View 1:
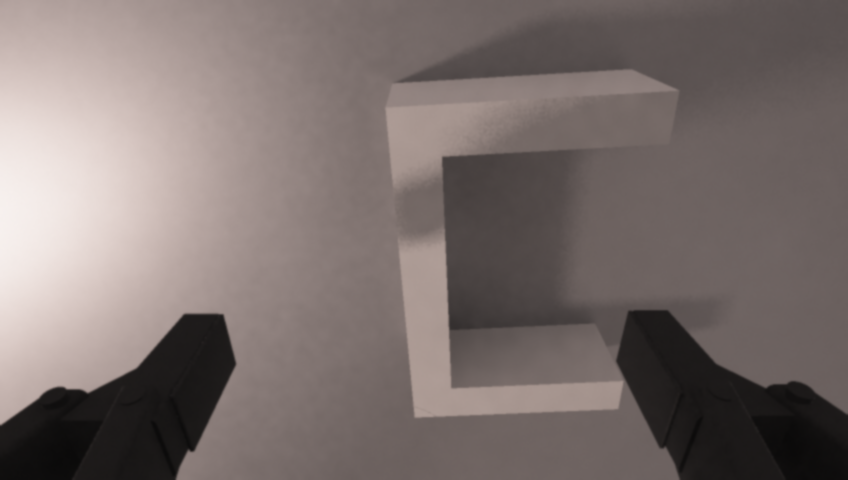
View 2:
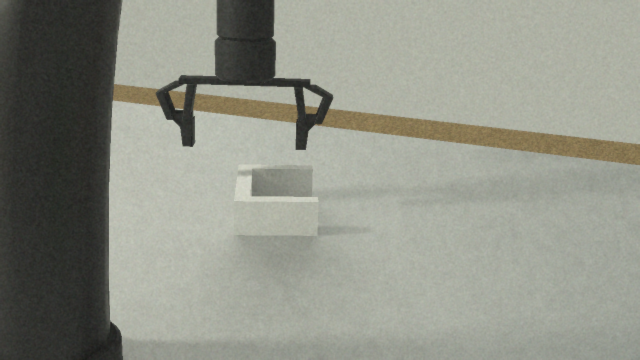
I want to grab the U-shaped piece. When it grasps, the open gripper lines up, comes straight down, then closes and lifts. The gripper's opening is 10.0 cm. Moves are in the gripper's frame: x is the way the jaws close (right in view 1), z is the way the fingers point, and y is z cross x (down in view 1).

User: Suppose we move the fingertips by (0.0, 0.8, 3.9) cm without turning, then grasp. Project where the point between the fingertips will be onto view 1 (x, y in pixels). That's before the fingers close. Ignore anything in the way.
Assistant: (426, 278)

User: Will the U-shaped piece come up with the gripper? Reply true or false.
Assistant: true
